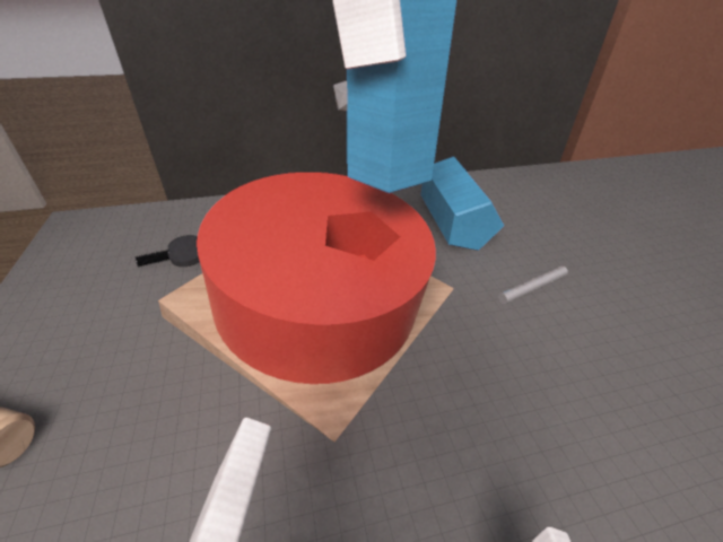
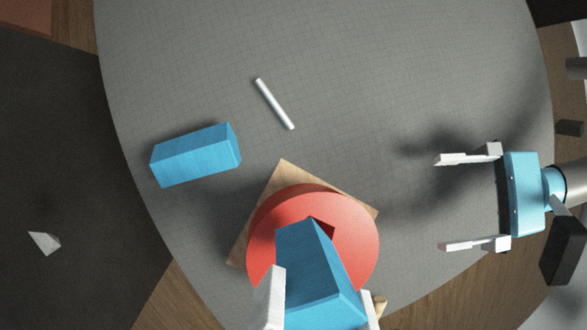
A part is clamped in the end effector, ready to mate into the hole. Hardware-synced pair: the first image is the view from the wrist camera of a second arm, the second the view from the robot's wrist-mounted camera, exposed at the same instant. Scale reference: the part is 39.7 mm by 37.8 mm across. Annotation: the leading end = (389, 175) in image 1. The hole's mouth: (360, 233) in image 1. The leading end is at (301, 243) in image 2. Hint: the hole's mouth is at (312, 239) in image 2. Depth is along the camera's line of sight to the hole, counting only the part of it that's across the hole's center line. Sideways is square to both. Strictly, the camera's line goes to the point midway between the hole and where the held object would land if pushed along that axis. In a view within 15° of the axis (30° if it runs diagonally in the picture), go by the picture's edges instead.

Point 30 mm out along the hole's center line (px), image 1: (367, 181)
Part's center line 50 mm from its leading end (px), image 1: (396, 60)
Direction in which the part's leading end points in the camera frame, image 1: [-0.02, 0.78, 0.62]
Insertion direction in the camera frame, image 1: [-0.12, 0.72, 0.69]
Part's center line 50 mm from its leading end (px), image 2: (312, 292)
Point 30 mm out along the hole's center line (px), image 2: (322, 255)
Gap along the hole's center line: 27.2 mm
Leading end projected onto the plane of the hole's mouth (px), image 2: (294, 229)
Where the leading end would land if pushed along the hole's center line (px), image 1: (380, 219)
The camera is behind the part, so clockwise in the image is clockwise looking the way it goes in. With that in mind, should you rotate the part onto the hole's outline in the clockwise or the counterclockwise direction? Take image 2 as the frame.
Rotate it in the counterclockwise direction.
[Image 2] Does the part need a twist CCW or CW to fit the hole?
It needs a 23° twist CCW.
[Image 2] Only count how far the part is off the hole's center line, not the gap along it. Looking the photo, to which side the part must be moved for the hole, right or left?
Right
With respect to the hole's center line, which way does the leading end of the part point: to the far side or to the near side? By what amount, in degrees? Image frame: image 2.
Near side, 4°
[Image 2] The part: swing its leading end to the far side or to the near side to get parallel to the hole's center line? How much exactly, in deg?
Far side, 4°
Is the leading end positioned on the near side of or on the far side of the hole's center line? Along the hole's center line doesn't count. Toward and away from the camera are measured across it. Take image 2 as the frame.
Near side
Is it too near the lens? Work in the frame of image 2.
Yes
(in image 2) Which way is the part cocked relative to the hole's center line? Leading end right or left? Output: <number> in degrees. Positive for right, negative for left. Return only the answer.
7
